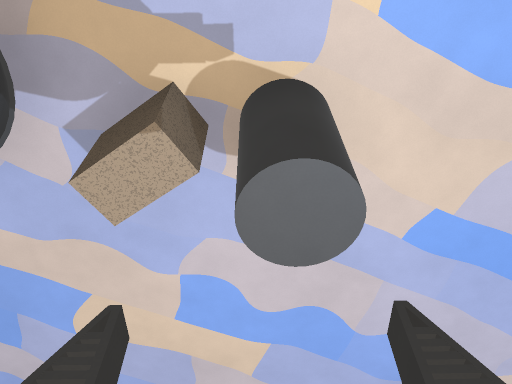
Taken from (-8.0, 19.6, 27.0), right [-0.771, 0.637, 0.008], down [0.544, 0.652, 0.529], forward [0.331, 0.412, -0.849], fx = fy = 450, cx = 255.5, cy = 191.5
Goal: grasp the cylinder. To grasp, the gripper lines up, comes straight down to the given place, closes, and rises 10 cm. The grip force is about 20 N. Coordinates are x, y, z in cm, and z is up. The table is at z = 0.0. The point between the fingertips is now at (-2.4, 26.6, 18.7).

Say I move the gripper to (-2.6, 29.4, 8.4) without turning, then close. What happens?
It's held firmly, and lifts cleanly.

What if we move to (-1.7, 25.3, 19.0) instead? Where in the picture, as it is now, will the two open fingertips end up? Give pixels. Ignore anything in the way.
(65, 313) and (343, 309)

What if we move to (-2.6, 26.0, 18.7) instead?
(114, 304) and (386, 300)
